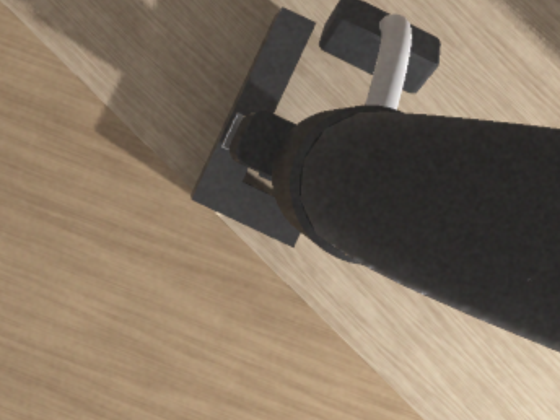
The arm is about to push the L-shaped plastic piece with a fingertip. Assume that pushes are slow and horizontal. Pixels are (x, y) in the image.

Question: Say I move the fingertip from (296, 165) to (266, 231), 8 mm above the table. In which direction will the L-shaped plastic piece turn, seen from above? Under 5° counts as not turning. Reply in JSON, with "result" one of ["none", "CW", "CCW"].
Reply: {"result": "CW"}
